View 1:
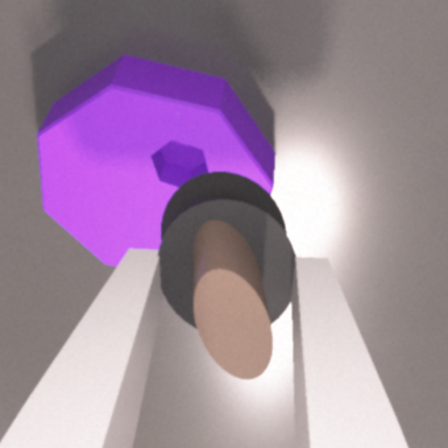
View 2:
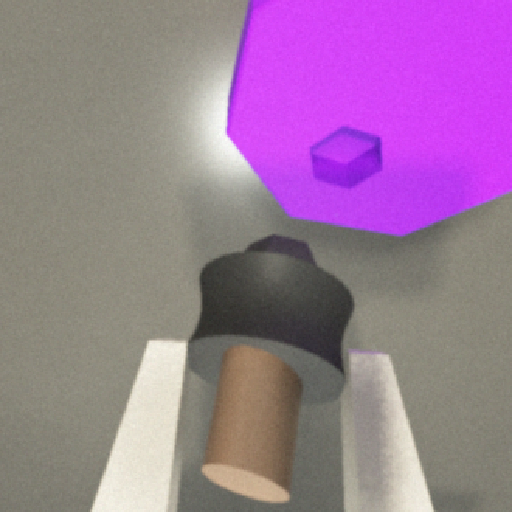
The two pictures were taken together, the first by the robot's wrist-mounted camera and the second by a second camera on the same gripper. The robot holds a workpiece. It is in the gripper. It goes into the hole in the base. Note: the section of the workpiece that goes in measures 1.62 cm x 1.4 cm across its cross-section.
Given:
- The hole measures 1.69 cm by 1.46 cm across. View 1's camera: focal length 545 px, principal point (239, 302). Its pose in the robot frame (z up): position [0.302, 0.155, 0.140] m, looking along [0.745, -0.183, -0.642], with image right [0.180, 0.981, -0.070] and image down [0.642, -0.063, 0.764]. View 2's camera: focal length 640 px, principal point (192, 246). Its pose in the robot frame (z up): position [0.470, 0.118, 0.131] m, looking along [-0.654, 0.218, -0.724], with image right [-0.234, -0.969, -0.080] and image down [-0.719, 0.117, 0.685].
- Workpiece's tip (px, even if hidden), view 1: (222, 221)
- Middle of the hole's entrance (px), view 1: (180, 165)
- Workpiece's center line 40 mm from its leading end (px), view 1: (233, 318)
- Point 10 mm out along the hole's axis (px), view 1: (175, 189)
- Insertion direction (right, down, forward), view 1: [0.07, -0.76, 0.64]
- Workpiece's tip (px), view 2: (282, 251)
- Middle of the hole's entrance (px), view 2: (346, 158)
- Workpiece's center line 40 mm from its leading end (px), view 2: (249, 465)
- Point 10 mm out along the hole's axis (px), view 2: (351, 187)
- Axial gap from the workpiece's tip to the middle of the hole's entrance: 25.7 mm
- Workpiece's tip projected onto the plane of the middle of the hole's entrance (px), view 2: (279, 171)
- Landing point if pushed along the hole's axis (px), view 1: (231, 157)

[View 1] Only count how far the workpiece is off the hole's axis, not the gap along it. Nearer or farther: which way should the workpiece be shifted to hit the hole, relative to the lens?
Farther

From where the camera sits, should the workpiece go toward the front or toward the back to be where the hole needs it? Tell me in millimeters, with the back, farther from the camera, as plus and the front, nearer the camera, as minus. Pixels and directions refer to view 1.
+6.0 mm

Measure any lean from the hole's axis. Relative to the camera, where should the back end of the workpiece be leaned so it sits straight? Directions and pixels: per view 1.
Away from the camera

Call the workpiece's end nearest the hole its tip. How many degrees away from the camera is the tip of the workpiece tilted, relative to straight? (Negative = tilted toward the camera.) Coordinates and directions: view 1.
18°

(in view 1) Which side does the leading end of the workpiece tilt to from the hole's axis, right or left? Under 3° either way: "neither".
Left

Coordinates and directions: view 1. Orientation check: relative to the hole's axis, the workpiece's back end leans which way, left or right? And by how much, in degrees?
Right, 5°

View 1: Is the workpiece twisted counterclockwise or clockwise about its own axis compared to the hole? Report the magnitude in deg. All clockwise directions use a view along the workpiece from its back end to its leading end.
Counterclockwise, 6°

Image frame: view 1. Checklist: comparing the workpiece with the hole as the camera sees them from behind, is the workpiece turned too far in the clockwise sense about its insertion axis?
No

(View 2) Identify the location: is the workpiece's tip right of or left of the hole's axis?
Left

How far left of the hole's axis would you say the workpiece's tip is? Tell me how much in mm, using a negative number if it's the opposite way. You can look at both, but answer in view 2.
14.3

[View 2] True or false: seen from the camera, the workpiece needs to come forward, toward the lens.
True

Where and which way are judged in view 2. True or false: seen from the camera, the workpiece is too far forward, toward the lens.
False
